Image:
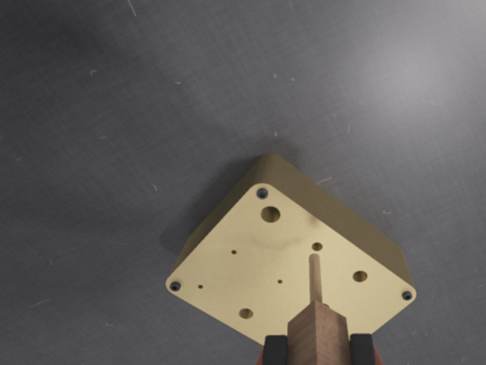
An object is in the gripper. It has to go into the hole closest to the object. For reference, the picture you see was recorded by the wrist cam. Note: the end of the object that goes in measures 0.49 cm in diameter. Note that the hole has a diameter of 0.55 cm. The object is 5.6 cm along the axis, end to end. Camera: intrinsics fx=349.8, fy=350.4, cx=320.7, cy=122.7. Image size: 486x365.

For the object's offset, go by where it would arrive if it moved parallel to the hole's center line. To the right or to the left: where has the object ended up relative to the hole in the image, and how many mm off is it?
To the left, 1.3 mm

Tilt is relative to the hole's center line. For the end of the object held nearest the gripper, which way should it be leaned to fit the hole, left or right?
left

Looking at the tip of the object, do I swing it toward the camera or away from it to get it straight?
Away

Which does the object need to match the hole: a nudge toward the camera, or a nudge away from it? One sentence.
It needs a nudge away from the camera.

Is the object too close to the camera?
Yes.

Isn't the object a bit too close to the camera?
Yes
